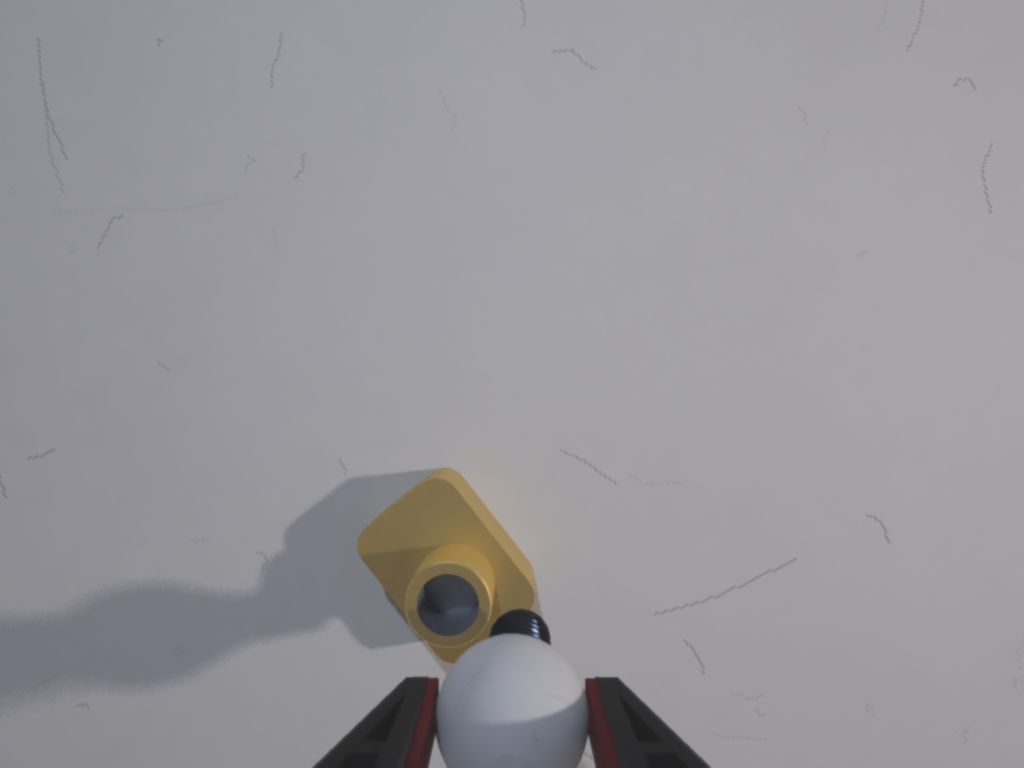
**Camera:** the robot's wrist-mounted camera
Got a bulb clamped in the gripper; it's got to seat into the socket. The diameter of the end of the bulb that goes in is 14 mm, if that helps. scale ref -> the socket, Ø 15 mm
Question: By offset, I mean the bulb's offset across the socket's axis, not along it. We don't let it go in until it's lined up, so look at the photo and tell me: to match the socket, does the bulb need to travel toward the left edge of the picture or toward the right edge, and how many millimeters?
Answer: Toward the left edge, 17.9 mm

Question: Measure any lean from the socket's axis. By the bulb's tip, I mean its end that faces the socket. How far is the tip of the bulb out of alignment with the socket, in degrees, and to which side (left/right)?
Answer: 2 degrees, right

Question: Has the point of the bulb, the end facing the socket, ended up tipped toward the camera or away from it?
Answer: Toward the camera

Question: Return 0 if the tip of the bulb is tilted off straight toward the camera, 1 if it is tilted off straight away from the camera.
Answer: 0

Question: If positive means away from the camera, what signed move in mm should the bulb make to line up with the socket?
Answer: -0.7 mm

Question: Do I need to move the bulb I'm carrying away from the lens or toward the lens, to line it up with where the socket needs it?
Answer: I need to move it toward the lens.

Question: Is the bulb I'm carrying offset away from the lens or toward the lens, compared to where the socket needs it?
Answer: It's offset away from the lens.
